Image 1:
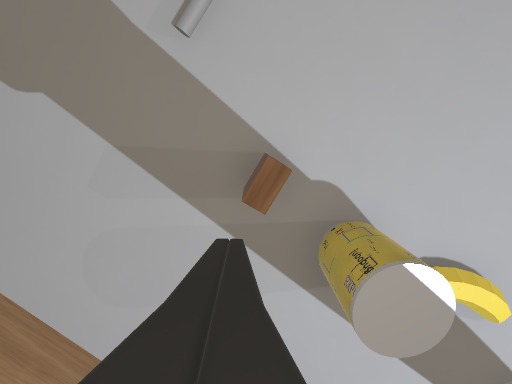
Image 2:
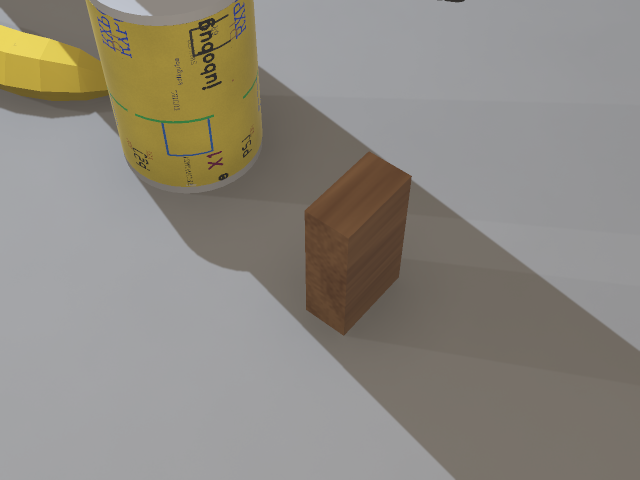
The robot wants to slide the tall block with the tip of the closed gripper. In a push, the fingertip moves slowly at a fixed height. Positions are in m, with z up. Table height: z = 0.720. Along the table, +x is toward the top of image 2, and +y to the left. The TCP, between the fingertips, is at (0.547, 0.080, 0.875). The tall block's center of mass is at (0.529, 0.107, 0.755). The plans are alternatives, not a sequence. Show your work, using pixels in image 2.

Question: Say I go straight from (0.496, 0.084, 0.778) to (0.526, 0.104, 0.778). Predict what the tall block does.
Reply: Center of mass: (355, 246)
Path: (419, 277) to (363, 218)
The push is 0.058 m up, and the edge of the base is 0.012 m past the center of mass.
Tipping takes table friction over about 0.2, and most tables have more.
Answer: It starts to tip over.

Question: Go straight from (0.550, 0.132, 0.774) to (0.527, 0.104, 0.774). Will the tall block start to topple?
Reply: Center of mass: (355, 246)
Path: (296, 182) to (364, 224)
The push is 0.054 m up, and the edge of the base is 0.011 m past the center of mass.
Tipping takes table friction over about 0.2, and most tables have more.
Answer: Yes.
